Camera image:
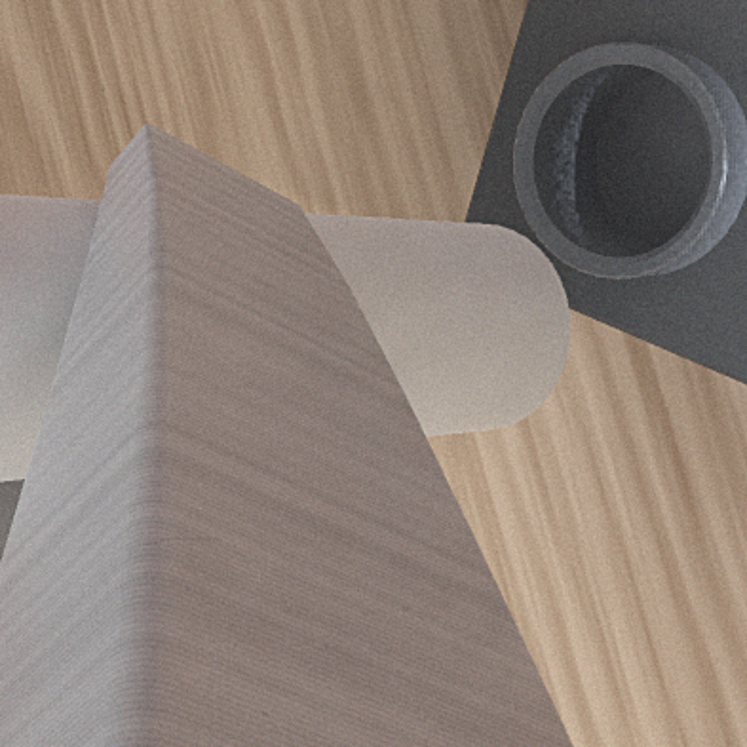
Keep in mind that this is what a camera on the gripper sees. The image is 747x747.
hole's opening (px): (613,161)
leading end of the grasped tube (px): (479,326)
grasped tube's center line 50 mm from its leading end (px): (186,333)
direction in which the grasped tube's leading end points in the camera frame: [0.67, 0.00, 0.74]
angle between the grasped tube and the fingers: 57°
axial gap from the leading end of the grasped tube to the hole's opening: 28.2 mm
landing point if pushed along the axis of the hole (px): (597,309)
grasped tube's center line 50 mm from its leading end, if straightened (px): (193,369)

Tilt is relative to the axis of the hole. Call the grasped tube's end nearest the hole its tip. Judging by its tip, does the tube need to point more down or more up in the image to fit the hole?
up

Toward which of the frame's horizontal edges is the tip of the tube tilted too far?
Toward the bottom edge

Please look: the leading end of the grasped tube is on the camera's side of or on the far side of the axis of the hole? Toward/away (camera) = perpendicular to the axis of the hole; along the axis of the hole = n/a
far side

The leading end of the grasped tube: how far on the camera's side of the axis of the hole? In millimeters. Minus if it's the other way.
-3.9

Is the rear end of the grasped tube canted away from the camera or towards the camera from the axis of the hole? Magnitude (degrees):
away, 1°

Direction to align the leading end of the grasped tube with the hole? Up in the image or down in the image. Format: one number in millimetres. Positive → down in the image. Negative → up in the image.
-18.9

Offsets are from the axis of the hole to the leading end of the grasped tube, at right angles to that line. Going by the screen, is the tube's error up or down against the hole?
The error is down on the screen.
